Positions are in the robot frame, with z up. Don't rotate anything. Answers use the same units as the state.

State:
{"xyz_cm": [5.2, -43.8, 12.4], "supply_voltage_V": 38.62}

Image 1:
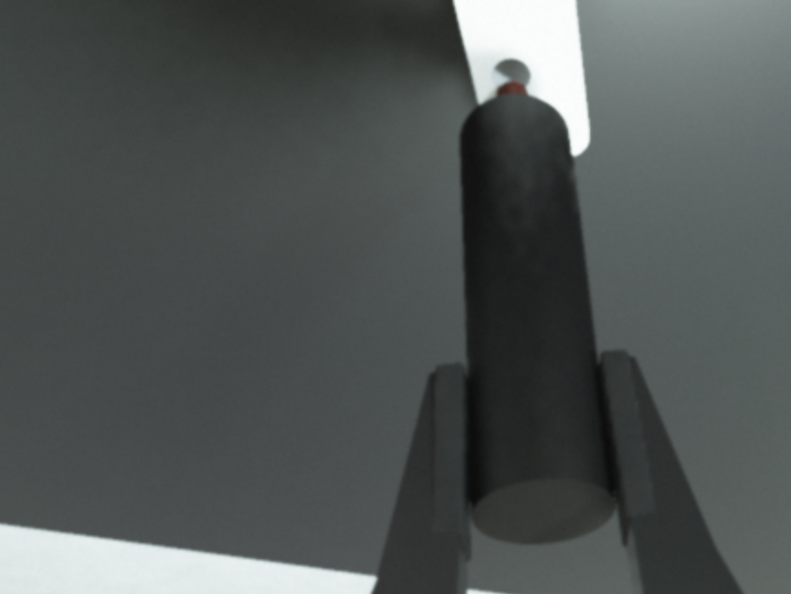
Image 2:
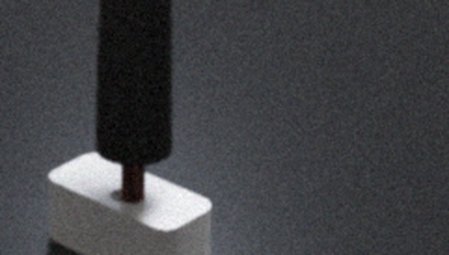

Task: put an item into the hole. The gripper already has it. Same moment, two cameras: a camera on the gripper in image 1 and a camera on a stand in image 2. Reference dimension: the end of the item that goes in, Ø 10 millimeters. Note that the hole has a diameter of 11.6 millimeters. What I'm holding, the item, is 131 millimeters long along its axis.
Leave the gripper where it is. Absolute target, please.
[5.2, -43.8, 12.4]
